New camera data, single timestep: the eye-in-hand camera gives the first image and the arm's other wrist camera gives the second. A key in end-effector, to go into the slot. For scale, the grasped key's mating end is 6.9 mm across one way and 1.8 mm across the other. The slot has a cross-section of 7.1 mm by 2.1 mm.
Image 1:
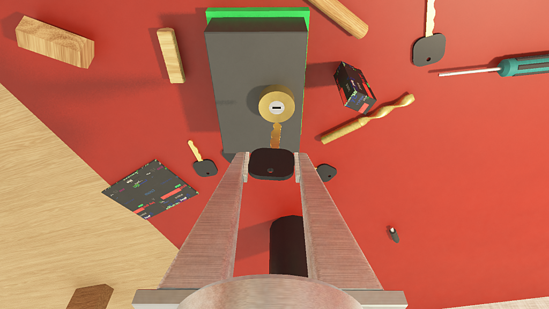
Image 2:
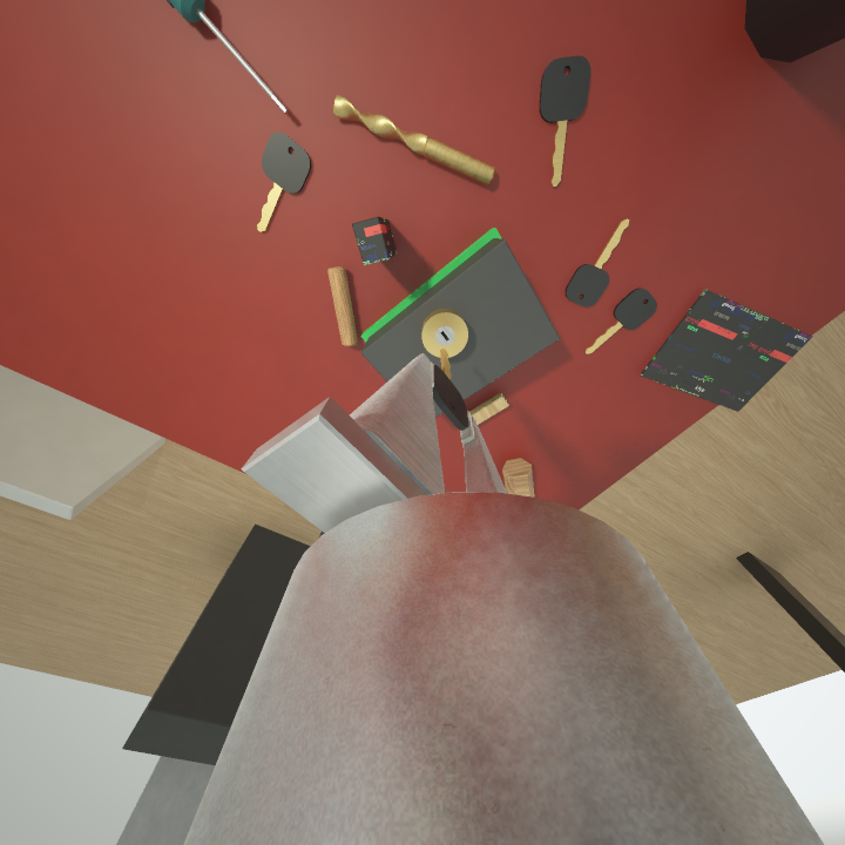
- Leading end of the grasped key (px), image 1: [276, 123]
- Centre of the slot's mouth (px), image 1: [276, 107]
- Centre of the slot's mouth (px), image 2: [445, 336]
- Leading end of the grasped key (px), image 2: [444, 351]
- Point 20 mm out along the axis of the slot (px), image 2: [446, 346]
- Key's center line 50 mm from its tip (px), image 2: [449, 400]
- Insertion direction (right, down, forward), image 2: [0.01, -0.49, 0.87]
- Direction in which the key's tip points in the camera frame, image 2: [0.02, -0.58, 0.82]
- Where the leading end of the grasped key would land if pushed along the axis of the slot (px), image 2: [442, 338]
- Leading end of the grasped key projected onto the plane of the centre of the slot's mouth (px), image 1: [276, 105]
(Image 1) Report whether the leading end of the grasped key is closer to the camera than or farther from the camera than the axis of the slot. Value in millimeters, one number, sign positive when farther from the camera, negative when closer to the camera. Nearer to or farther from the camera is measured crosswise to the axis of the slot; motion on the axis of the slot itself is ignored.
-2
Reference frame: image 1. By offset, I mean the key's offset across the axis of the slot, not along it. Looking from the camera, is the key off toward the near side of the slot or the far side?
Near side
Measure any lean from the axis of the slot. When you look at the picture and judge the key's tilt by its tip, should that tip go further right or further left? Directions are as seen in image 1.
The tip should go further left.
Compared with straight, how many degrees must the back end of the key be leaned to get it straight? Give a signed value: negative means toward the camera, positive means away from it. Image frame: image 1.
+4°
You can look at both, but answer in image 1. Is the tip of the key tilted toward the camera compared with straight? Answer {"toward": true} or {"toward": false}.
{"toward": false}
